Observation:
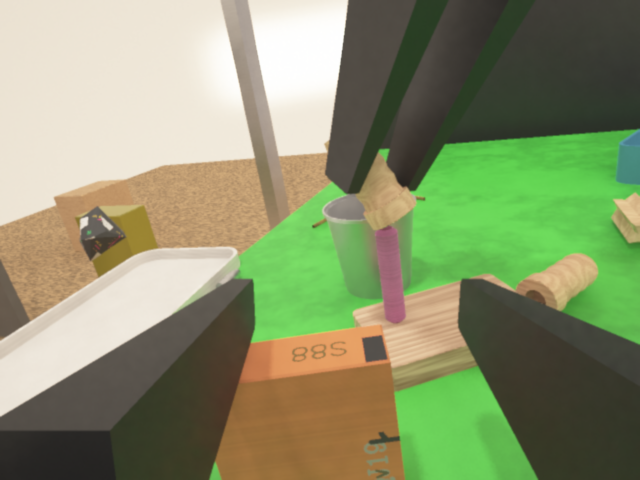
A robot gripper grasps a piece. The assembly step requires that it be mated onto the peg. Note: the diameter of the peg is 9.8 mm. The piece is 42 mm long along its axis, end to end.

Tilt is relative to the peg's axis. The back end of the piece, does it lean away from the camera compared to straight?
Yes
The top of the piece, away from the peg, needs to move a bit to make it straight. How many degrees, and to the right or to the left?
25.8° to the right
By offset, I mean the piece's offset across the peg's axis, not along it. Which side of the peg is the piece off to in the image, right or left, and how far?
Right, 4.4 mm
